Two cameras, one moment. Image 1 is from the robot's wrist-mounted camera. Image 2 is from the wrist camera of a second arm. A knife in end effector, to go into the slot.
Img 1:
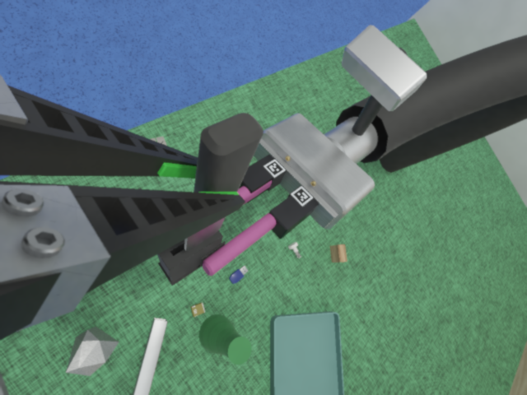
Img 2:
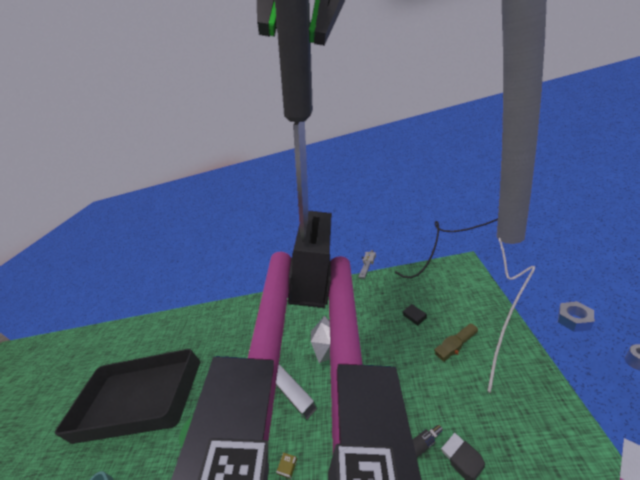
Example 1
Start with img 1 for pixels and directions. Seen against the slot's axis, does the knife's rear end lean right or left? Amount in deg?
3° right
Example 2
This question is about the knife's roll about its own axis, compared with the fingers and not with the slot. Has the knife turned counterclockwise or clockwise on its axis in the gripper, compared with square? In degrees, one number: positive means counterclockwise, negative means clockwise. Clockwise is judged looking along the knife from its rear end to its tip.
0
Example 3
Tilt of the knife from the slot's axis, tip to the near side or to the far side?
far side
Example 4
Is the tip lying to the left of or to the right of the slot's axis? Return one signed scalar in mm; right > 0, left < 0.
8
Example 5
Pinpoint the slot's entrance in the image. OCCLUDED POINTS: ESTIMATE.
(190, 242)
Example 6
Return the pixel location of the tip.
(201, 241)
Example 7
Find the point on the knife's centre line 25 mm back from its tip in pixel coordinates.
(204, 230)
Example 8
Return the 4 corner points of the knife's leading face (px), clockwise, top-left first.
(187, 249), (214, 232), (215, 233), (188, 251)
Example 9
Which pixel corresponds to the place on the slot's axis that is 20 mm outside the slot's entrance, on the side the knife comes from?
(189, 230)
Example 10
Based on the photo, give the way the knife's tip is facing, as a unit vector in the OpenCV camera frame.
[-0.28, 0.41, 0.87]
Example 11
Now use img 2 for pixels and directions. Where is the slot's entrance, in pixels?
(314, 228)
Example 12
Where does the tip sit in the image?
(305, 230)
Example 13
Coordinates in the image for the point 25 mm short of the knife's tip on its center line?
(302, 185)
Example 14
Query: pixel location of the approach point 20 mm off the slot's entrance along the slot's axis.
(317, 195)
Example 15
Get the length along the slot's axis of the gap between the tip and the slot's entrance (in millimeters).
2
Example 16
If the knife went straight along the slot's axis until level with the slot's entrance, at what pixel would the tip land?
(304, 233)
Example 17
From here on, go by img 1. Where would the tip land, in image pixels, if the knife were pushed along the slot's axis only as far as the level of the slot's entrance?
(201, 242)
